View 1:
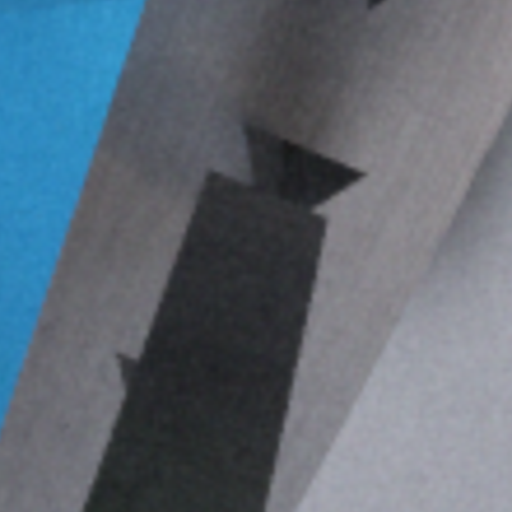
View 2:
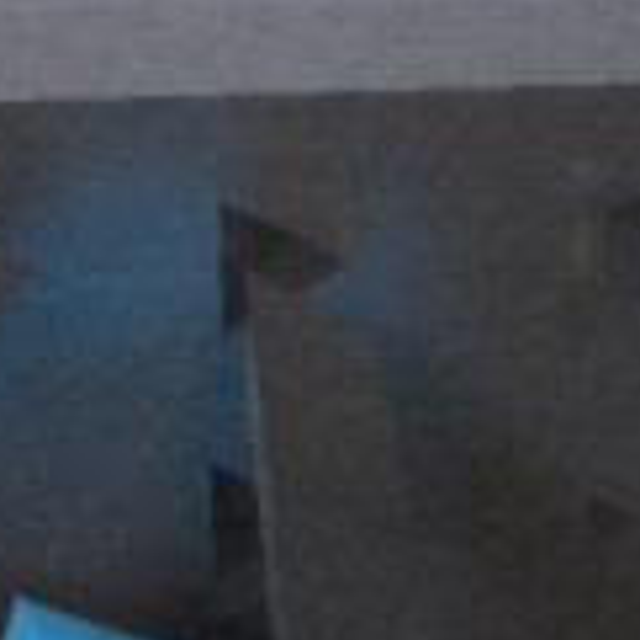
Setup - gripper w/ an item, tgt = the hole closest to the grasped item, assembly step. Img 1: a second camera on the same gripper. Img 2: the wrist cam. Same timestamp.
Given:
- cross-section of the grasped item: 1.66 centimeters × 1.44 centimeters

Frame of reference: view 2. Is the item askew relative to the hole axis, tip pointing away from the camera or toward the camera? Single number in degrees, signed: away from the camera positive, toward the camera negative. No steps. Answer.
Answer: 0
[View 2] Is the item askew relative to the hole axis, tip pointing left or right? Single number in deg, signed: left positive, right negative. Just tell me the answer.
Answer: 0
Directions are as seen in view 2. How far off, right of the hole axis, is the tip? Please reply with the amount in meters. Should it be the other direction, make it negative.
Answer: 0.0017
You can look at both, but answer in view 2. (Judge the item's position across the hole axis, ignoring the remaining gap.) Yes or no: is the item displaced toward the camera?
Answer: No
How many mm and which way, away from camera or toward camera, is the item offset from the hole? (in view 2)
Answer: 3.1 mm away from the camera.
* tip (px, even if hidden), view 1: [256, 219]
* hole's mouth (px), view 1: [291, 179]
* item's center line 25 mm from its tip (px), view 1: [226, 321]
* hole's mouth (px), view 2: [264, 266]
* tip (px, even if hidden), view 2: [287, 327]
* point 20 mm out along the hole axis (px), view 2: [274, 348]
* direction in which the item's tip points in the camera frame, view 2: [-0.16, -0.37, 0.92]
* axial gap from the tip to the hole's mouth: 0.0100 m
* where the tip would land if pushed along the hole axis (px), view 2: [281, 287]
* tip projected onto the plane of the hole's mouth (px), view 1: [266, 184]
